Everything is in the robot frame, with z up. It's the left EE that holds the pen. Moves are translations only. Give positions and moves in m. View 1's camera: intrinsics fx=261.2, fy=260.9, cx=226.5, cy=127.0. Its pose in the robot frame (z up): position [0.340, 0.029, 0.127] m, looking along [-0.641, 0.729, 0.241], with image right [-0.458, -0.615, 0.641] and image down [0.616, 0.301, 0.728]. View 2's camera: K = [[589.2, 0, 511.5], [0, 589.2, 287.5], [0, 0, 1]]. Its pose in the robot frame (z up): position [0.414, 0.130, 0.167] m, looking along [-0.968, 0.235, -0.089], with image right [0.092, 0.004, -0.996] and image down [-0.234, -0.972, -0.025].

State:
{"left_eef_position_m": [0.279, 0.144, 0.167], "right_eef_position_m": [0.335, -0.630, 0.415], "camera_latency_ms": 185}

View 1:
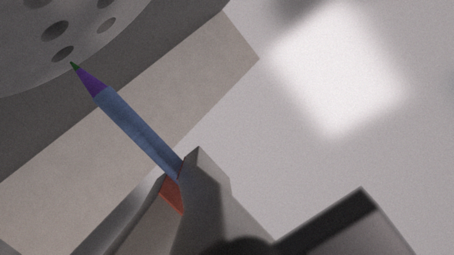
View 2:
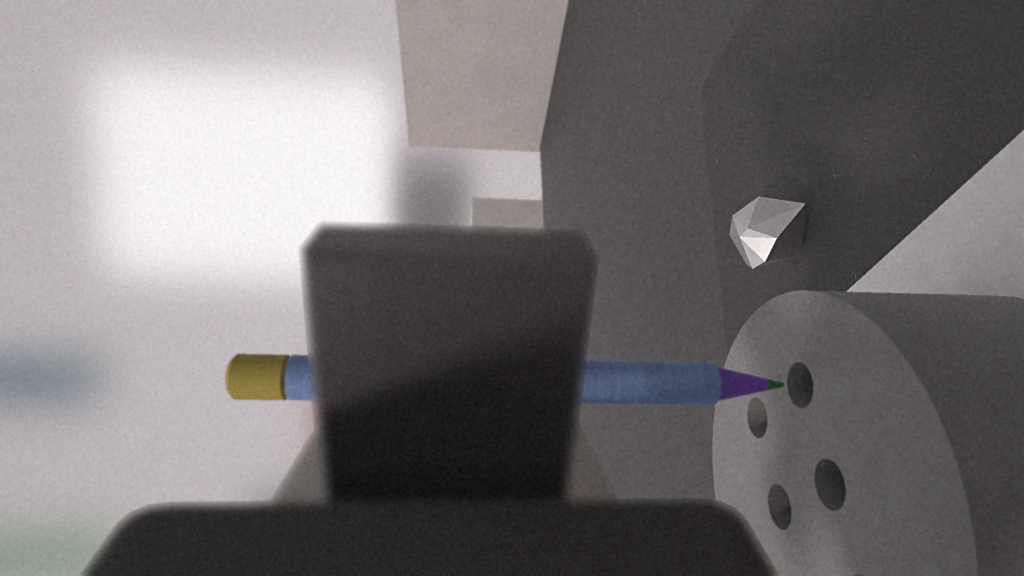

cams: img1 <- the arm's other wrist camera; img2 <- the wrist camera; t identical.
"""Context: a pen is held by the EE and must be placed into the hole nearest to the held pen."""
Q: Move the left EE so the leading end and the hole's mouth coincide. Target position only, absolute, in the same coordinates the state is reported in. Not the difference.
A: [0.279, 0.144, 0.163]
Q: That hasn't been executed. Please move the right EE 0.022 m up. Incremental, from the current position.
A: [0.000, 0.000, 0.022]
